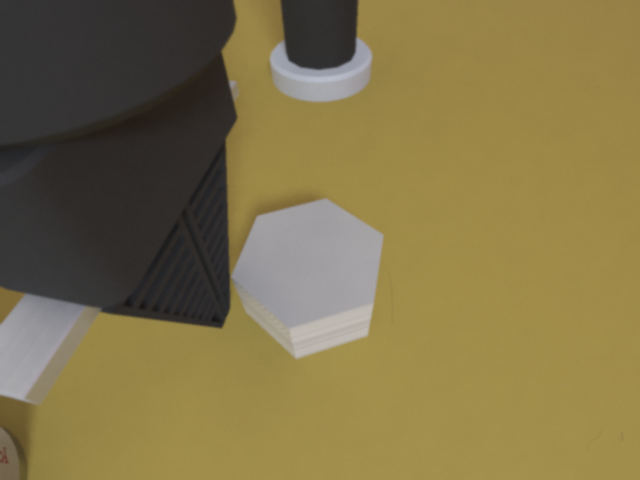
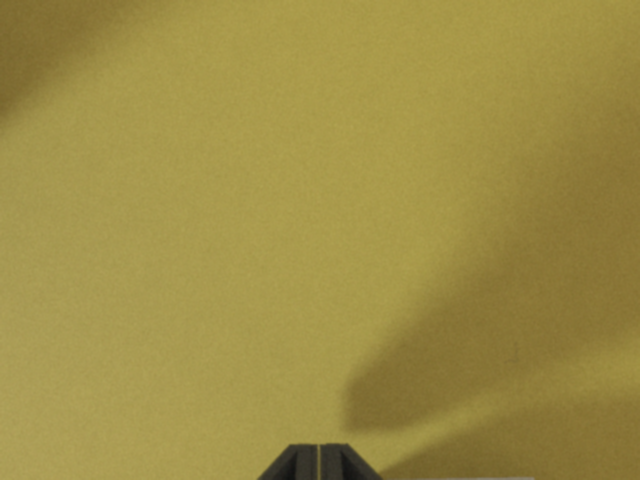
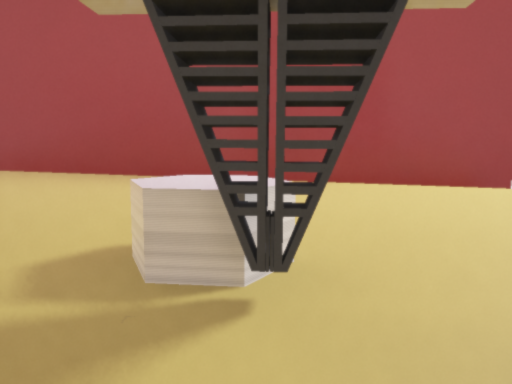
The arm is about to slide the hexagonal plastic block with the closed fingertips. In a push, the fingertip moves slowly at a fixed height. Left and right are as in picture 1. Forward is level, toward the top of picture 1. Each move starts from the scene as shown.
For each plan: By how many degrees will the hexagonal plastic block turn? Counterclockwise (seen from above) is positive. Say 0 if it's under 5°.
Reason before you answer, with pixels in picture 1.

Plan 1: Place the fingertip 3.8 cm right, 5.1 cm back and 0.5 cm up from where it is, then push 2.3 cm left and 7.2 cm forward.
Center of mass: [311, 275]
Path: [286, 430] to [249, 272]
Looking along the push, its line passes 2.9 cm left of the center of mass.
Pushing on the left turns it clockwise.
Answer: -49

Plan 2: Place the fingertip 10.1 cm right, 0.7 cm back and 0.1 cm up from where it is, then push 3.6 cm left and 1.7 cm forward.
Center of mass: [311, 275]
Path: [427, 326] to [348, 295]
The line of the push goes through the center of mass.
That leaves almost no lever to turn it.
Answer: 0
